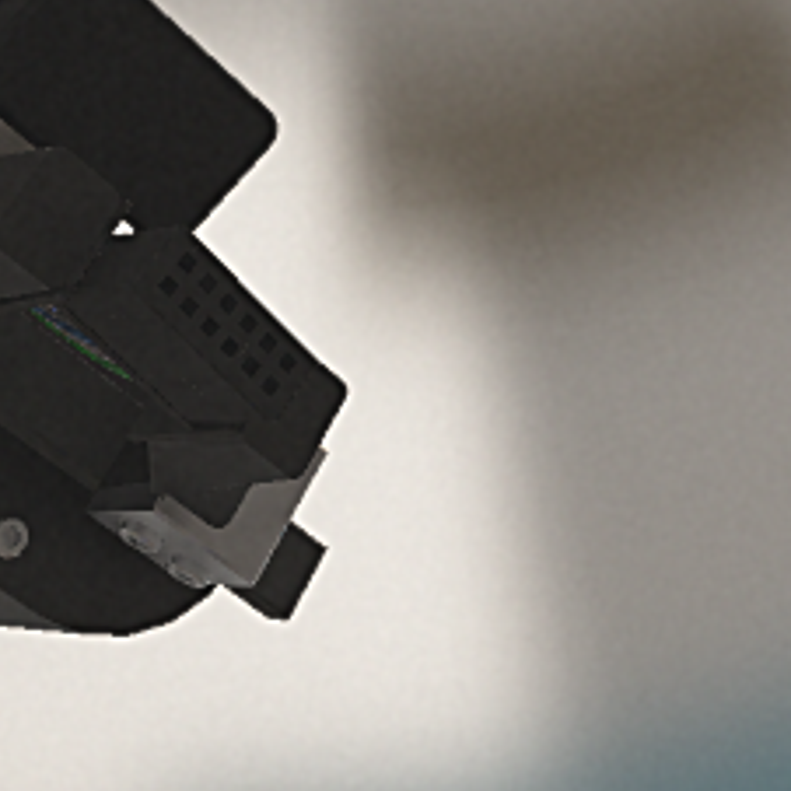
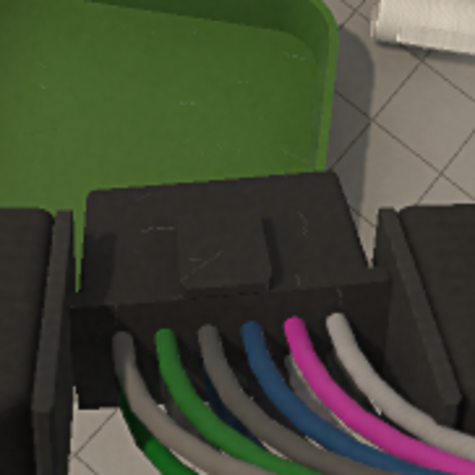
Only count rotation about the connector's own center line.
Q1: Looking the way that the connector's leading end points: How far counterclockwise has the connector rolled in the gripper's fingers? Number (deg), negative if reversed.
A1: 5
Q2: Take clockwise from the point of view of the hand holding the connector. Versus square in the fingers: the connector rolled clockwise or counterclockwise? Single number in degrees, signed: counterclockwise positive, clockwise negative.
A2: 5
